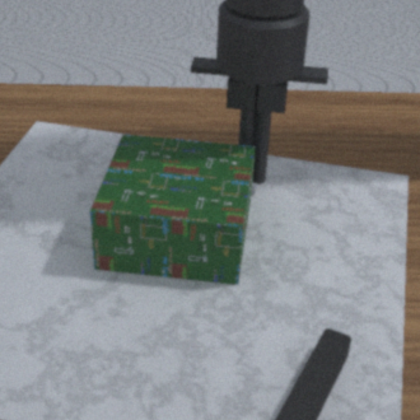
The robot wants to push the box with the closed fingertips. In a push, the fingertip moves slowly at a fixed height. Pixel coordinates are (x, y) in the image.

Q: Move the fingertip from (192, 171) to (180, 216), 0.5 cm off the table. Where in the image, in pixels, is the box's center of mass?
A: (177, 205)

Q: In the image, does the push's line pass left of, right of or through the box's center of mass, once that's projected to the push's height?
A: Through it

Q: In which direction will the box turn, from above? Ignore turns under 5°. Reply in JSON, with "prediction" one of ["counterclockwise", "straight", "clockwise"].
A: {"prediction": "straight"}
